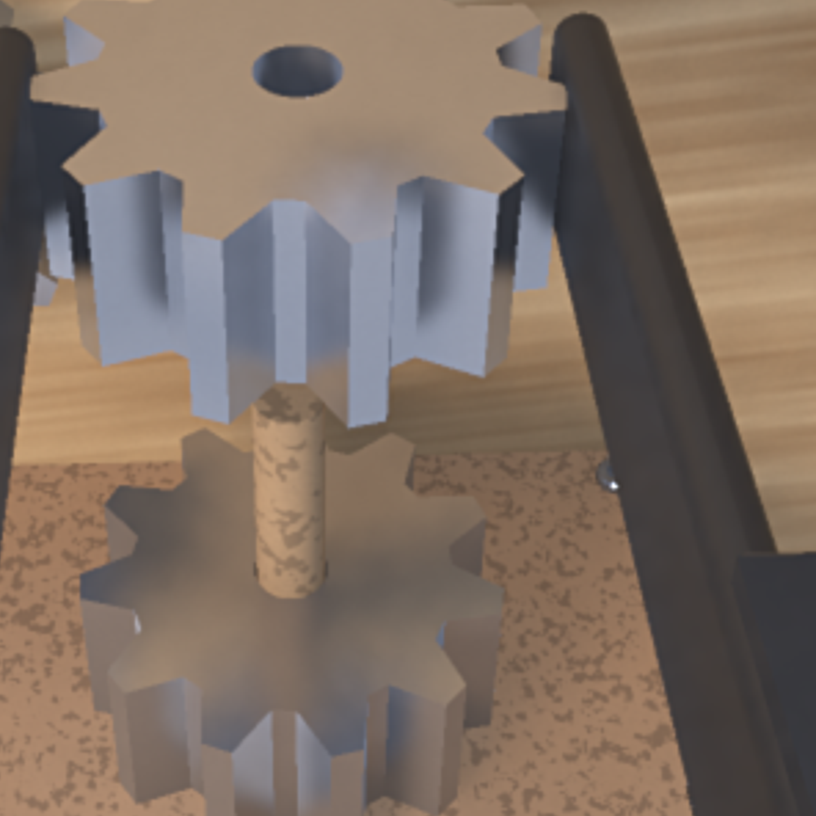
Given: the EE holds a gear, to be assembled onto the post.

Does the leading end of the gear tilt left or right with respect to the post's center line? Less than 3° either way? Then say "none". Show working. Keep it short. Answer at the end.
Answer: Leading end at (298, 246)
20 mm back along its center line: (297, 87)
If it were straight, that would be at (297, 87)
The difference has a component of 0.6 px right
At about 10.47 px/mm, that's 0.6 / 10.47 = 0.1 mm
Its rear end leans asin(0.1 / 20) = 0° that way
=> none
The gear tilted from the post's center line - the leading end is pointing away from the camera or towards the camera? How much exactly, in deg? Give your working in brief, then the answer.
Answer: If it were straight, the gear would be seen about 49° from end-on
It's seen about 49° from end-on
Its rear end leans 49 - 49 = 0°
=> 0°
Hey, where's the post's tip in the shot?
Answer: (288, 395)
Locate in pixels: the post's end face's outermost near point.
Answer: (288, 423)
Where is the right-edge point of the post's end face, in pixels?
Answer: (325, 395)
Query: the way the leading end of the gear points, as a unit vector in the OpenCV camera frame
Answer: [0.02, 0.81, 0.58]
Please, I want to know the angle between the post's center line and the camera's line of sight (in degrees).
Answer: 44°
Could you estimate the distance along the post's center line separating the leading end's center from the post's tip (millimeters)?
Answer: 21.7 mm
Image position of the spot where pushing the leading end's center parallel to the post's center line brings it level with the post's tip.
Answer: (300, 395)
